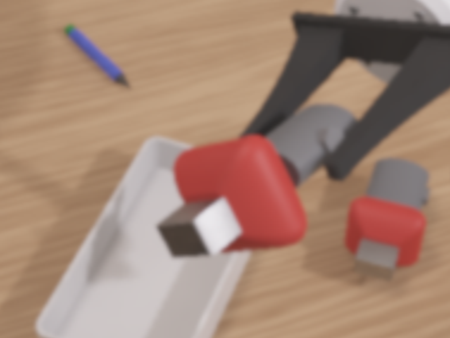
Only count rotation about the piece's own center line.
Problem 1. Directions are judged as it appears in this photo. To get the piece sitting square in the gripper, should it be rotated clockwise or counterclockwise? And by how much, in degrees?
clockwise, 19 degrees
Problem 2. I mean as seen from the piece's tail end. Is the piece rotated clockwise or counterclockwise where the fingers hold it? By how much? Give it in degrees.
clockwise, 19 degrees
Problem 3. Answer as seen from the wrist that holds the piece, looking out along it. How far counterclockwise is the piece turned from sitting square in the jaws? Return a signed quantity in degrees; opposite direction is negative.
-19
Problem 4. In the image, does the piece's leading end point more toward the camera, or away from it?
toward
